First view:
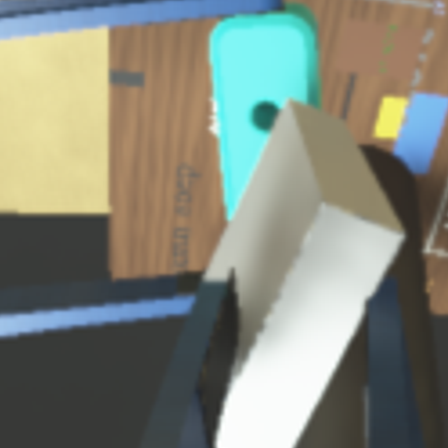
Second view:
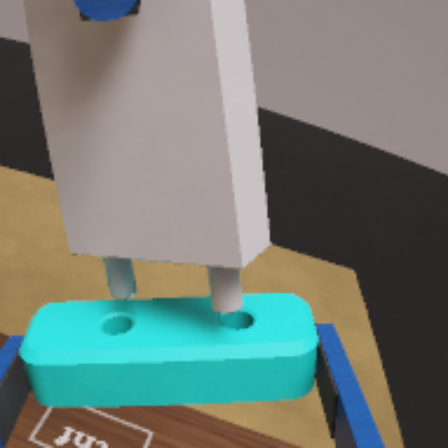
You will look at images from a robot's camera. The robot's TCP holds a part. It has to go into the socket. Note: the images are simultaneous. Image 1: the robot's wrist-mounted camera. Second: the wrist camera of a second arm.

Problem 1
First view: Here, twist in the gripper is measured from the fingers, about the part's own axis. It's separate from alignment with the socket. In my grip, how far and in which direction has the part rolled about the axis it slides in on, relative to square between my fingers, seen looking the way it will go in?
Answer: 28.4° clockwise

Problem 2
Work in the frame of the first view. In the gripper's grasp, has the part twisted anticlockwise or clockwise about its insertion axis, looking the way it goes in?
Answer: Clockwise

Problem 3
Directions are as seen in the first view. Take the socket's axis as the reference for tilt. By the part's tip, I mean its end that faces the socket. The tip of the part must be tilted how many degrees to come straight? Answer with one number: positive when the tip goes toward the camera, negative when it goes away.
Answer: +7.3°

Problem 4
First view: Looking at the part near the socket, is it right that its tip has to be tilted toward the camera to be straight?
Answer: Yes

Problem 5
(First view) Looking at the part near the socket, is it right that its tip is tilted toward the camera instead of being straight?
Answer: No

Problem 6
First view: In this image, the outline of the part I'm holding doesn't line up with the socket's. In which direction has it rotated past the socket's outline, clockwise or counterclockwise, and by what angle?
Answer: Clockwise, 28.8°.

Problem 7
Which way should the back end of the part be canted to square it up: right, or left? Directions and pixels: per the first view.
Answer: It should be canted left.

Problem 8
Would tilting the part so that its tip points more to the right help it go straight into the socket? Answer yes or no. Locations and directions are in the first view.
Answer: yes

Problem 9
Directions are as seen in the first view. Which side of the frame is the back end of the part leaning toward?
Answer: Right
